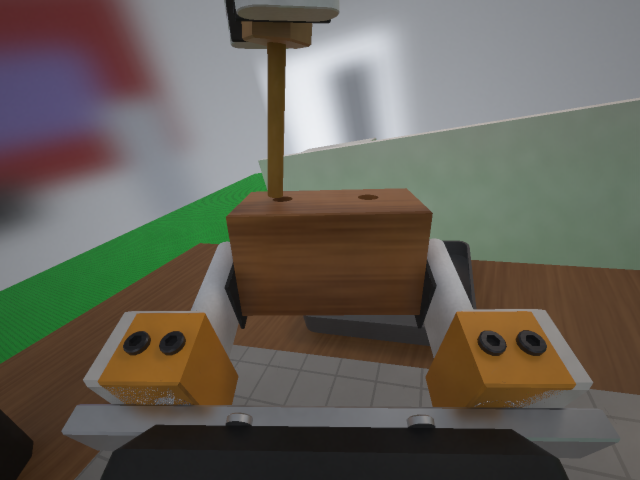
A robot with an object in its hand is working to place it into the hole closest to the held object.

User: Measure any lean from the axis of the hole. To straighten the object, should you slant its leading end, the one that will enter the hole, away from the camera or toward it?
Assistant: toward

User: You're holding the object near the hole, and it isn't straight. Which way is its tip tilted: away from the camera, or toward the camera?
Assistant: away

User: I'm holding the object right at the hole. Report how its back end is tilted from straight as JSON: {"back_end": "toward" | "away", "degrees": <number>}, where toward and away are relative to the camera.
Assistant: {"back_end": "toward", "degrees": 5}

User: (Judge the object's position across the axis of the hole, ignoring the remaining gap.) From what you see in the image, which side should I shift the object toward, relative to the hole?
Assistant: The right

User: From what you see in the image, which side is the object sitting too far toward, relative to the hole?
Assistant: The left

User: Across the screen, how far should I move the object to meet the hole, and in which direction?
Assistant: 2.3 mm to the right

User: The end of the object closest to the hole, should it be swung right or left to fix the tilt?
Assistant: It should be swung right.

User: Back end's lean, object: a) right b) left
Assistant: a
